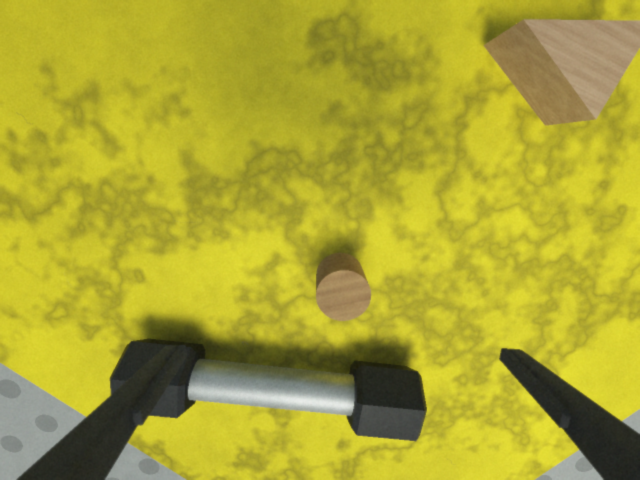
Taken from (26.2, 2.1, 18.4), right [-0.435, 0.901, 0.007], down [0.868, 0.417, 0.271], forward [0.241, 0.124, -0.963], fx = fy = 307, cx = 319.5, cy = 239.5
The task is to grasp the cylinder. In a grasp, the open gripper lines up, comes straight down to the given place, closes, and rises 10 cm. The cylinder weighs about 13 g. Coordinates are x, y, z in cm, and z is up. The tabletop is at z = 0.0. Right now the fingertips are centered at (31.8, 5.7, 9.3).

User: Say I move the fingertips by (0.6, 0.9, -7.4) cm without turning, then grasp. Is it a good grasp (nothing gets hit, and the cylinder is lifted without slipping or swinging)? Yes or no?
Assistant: Yes

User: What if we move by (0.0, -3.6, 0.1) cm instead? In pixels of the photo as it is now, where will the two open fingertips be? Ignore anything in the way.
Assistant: (78, 311) and (409, 314)

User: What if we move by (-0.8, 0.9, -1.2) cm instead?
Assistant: (230, 323) and (512, 326)

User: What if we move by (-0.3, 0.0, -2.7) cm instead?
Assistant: (215, 305) and (467, 308)

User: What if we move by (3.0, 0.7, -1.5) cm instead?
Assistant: (194, 392) and (452, 394)

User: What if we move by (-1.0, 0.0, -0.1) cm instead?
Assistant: (198, 325) and (513, 328)

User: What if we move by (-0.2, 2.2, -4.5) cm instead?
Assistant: (267, 307) and (485, 309)

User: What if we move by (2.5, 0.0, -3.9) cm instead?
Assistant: (202, 341) and (424, 343)

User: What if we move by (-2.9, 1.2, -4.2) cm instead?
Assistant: (270, 253) and (504, 256)
